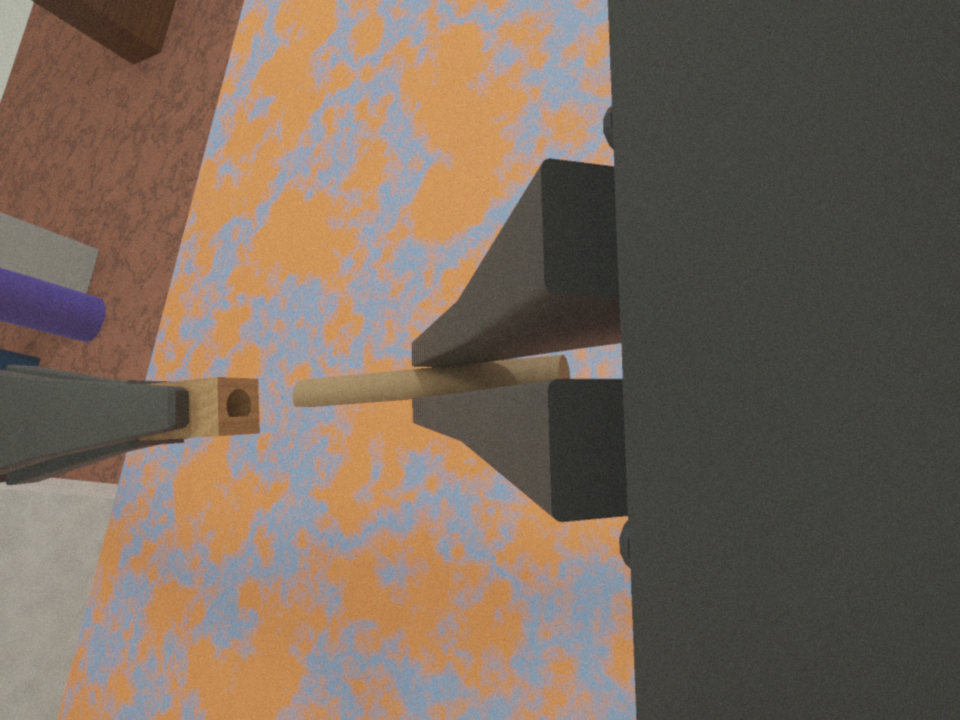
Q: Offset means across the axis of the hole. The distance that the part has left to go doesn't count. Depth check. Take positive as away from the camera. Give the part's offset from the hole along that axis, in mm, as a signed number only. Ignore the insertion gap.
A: -4
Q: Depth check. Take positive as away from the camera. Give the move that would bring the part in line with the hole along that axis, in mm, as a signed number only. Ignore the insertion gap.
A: +4
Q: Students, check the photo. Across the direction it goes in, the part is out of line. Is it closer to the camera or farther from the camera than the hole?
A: Closer
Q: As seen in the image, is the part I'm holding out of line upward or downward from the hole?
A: upward
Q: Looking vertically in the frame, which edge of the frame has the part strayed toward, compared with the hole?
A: The top edge
